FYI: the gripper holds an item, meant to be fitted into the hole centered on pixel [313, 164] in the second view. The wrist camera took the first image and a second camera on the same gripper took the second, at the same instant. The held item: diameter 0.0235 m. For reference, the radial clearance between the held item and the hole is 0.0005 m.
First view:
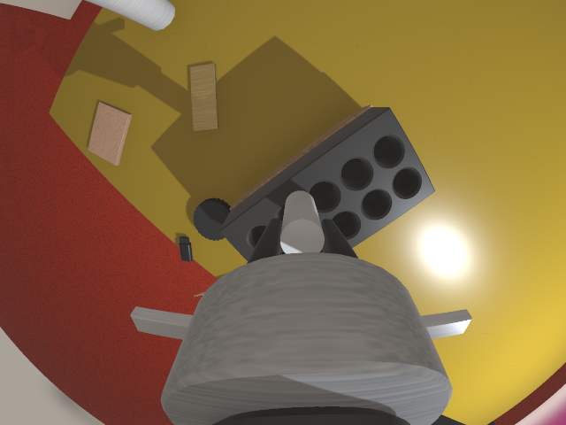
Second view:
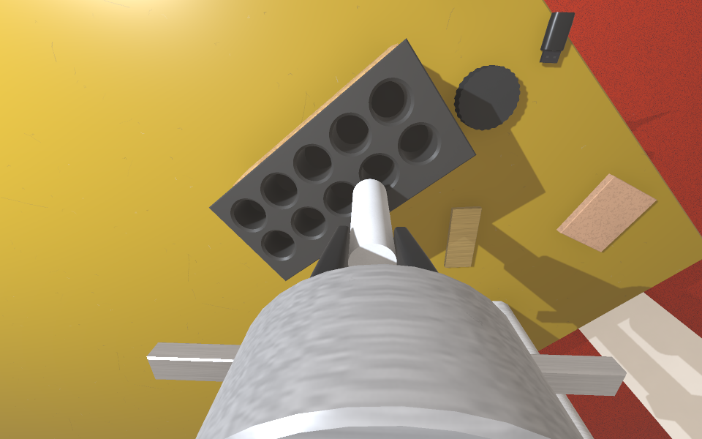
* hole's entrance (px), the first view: (345, 225)
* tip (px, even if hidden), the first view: (299, 204)
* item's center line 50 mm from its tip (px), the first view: (301, 225)
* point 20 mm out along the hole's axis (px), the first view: (349, 236)
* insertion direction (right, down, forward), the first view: [0.04, -0.38, 0.92]
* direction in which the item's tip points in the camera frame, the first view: [0.05, -0.28, 0.96]
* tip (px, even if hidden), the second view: (369, 193)
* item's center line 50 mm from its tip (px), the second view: (371, 234)
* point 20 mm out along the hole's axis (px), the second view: (308, 173)
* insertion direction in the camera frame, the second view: [0.04, -0.43, 0.90]
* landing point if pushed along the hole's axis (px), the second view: (369, 192)
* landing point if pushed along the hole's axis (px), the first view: (299, 203)

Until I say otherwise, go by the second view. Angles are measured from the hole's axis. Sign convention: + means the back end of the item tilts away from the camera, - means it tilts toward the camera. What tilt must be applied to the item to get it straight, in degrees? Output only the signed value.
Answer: -6

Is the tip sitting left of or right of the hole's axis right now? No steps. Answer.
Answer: right

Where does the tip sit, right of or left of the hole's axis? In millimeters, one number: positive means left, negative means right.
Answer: -42

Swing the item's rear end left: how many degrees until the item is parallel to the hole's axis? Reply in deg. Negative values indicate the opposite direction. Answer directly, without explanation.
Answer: 2

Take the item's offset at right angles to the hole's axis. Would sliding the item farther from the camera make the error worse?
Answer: Yes

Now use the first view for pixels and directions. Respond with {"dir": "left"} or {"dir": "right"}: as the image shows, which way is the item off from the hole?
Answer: {"dir": "left"}

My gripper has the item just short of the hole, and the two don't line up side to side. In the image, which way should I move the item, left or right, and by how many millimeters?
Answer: Right, 32 mm

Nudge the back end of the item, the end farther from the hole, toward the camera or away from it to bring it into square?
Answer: Away from it

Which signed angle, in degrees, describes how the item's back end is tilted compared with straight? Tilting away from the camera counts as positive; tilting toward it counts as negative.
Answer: -6°
